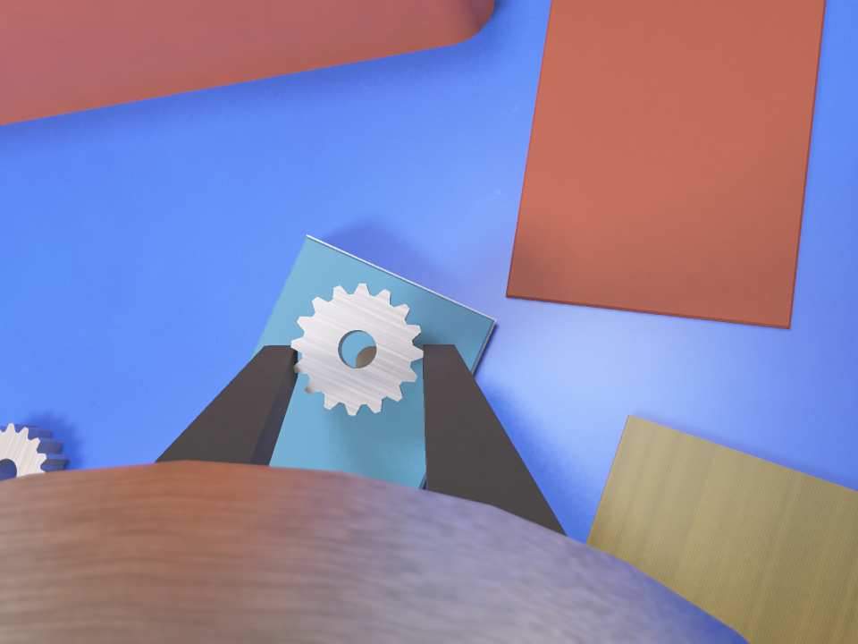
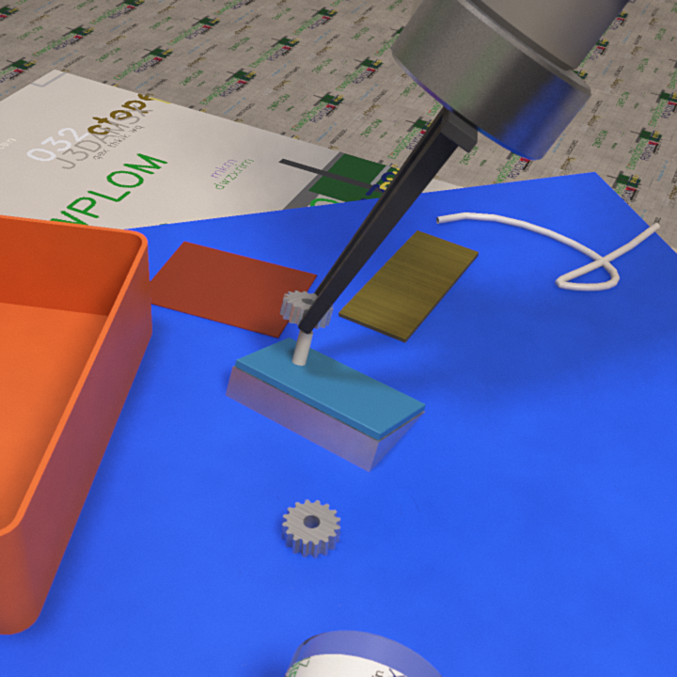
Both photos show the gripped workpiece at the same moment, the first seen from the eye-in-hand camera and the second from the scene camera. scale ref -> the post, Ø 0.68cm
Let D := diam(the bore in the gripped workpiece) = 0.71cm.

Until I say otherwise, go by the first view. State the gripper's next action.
Shift the gripped workpiece 2.0 mm right and 2.4 mm toward the bottom of the picture. Then slide it straight on.
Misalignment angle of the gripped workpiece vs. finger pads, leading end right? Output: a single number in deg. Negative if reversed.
0
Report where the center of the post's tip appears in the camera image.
(372, 362)
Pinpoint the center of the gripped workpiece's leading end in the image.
(360, 350)
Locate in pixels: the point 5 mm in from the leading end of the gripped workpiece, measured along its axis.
(358, 349)
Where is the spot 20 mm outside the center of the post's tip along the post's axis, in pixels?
(367, 362)
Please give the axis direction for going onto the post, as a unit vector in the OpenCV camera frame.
[-0.02, 0.05, 1.00]
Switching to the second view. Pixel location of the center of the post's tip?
(306, 331)
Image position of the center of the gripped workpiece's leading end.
(304, 317)
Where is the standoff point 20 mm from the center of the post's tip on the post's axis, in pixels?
(316, 293)
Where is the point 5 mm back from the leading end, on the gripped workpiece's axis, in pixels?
(307, 308)
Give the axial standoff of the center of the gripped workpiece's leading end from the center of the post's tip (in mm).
7.3
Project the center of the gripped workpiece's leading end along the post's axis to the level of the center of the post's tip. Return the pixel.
(301, 331)
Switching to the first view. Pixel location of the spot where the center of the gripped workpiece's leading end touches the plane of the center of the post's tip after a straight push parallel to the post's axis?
(362, 350)
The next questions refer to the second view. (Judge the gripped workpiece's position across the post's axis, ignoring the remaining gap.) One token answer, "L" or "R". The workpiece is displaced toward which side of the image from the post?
L
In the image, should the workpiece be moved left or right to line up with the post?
Right
